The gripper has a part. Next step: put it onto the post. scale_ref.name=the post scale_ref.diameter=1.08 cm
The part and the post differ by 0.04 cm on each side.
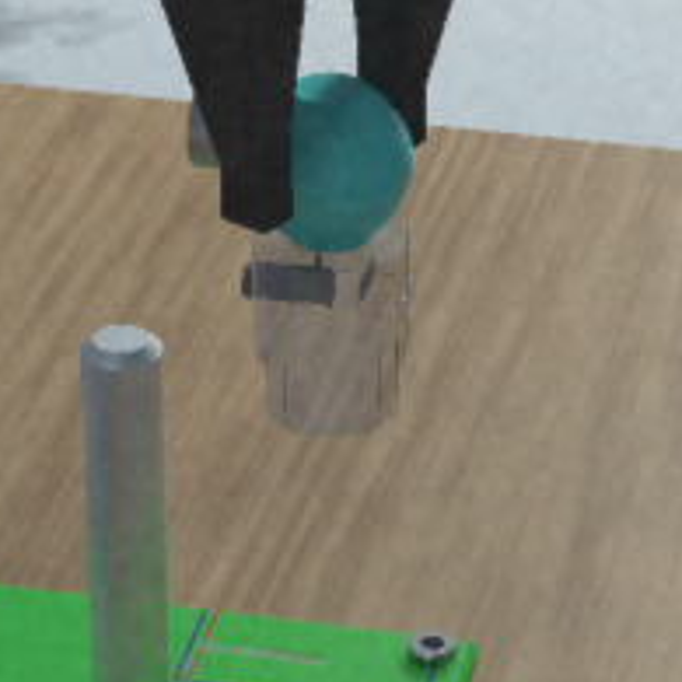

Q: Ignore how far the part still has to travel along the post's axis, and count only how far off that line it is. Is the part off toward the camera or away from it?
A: toward

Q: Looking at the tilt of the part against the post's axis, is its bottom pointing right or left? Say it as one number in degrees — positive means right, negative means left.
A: 1

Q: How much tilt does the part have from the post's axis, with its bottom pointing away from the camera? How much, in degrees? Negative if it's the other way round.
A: -2

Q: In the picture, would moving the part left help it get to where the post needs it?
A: Yes

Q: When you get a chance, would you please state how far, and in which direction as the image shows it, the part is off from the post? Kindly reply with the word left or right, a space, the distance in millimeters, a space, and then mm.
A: right 26.6 mm

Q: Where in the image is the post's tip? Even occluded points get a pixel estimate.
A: (121, 338)

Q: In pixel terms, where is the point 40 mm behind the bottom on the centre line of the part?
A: (328, 110)

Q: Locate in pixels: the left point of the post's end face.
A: (92, 338)

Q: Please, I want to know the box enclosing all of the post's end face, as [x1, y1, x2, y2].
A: [93, 324, 149, 352]

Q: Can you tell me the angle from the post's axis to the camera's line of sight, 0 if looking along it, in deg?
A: 61 degrees

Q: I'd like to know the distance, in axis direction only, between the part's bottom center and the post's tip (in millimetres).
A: 1.3 mm

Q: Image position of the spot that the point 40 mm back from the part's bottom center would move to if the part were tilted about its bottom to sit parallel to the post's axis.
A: (333, 116)

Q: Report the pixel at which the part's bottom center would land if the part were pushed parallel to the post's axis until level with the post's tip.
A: (332, 416)
